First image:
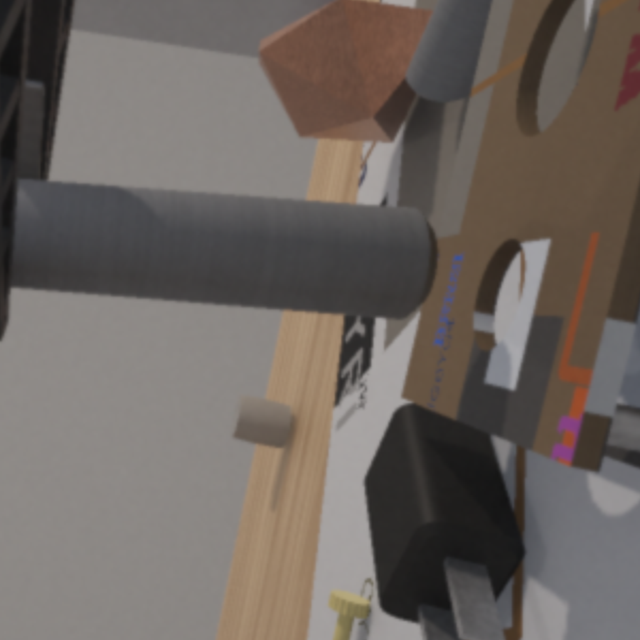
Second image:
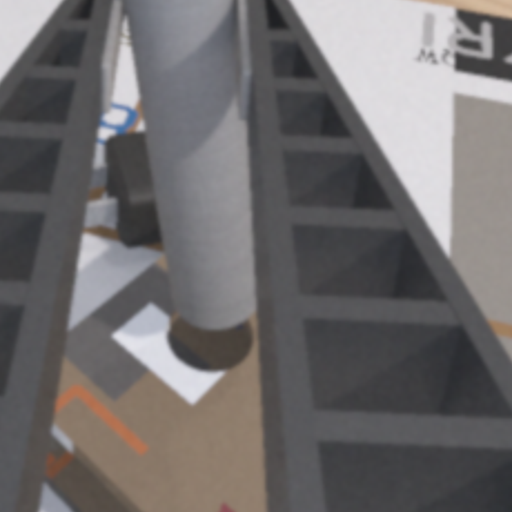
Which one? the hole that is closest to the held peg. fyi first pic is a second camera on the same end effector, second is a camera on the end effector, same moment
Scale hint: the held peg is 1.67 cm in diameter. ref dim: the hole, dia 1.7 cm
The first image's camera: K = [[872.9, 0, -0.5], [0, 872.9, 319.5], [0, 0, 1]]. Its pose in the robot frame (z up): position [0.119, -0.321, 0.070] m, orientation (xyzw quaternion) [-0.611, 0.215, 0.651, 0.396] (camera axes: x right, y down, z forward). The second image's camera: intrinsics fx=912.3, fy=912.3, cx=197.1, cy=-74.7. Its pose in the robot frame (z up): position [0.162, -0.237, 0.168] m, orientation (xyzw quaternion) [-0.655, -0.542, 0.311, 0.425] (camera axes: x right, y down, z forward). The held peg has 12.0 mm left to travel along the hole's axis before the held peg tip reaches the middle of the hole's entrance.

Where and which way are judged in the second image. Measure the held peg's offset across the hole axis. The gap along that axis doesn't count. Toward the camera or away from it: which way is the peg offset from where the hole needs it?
Toward
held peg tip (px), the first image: (419, 265)
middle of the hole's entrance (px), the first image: (497, 294)
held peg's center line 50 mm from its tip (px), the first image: (83, 238)
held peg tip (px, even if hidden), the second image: (218, 298)
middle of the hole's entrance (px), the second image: (209, 333)
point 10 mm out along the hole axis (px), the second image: (212, 296)
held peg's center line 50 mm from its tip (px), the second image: (188, 77)
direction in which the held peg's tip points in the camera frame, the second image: [0.10, 0.89, 0.44]
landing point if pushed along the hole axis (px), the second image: (214, 343)
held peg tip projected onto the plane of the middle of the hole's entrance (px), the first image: (504, 280)
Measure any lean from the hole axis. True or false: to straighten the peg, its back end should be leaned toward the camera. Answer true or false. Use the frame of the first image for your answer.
false
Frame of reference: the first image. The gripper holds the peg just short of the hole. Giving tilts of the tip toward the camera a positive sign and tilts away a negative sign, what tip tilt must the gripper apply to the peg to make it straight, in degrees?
+7°
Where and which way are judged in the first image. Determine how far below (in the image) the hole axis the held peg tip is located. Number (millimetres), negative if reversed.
-2.2
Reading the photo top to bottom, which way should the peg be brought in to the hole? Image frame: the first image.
Toward the bottom
